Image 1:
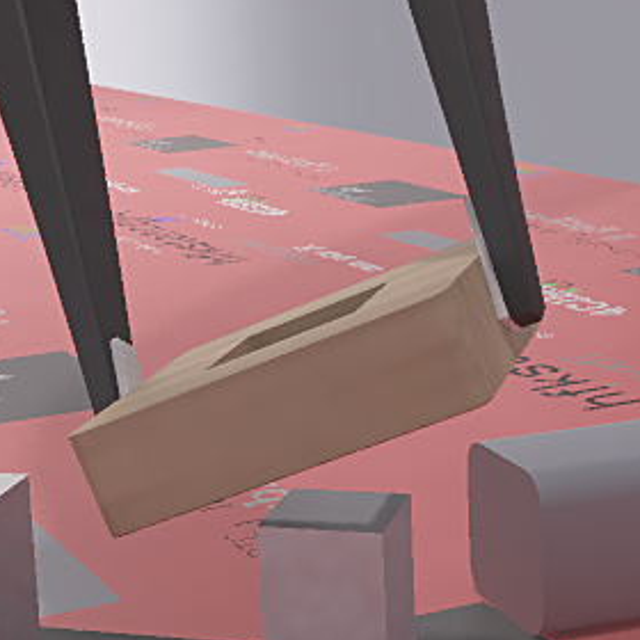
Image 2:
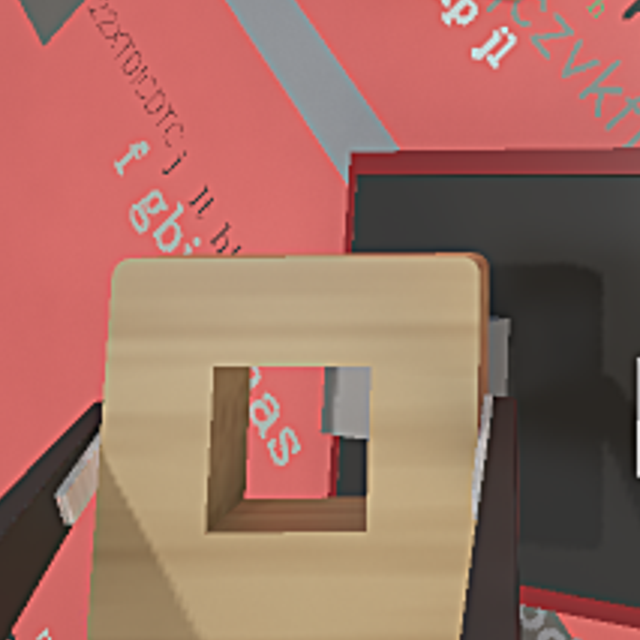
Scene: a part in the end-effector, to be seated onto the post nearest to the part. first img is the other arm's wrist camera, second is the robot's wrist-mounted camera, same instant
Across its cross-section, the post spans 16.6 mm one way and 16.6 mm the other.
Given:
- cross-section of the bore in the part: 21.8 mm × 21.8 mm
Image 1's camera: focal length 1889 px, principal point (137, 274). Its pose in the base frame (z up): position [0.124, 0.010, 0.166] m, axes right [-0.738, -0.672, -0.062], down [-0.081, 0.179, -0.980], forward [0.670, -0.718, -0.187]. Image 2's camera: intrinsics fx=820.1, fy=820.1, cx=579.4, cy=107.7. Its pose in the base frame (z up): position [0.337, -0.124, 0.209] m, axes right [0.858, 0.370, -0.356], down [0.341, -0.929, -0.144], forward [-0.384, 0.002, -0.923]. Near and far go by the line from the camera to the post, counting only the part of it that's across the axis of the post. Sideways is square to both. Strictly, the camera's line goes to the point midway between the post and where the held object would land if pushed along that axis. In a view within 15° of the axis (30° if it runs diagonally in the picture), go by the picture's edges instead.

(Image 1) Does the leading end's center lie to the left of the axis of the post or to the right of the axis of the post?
right
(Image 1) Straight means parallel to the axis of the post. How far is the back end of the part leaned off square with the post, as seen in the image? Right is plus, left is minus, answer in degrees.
-20.7°
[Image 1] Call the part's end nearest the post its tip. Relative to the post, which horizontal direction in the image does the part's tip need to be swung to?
Left
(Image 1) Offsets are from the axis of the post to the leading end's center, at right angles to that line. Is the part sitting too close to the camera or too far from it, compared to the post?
Too far
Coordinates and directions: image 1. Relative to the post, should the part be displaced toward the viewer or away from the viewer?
Toward the viewer
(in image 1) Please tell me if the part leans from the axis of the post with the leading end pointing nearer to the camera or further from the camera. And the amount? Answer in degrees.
6.5° nearer
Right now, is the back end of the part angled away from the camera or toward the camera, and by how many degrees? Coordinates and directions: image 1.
Away from the camera, 6.5 degrees
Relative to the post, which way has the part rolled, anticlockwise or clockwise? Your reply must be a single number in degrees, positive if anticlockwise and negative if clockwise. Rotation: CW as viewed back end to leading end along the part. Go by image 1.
1.5
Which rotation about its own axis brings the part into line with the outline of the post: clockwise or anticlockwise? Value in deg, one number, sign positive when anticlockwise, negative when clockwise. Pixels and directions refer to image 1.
-1.5
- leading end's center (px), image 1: (340, 422)
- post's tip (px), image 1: (335, 509)
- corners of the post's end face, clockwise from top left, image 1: (291, 487), (410, 493), (382, 533), (256, 526)
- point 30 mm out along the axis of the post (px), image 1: (325, 286)
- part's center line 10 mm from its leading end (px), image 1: (310, 352)
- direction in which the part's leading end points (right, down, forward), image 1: [0.40, 0.92, 0.03]
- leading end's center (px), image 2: (319, 423)
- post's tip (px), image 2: (364, 387)
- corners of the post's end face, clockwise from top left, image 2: (327, 332), (409, 339), (404, 444), (320, 433)
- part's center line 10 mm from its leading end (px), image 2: (298, 440)
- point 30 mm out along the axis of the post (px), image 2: (230, 425)
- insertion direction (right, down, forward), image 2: [0.36, 0.14, 0.92]
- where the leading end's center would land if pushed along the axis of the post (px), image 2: (362, 409)
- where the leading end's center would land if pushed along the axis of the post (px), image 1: (343, 501)
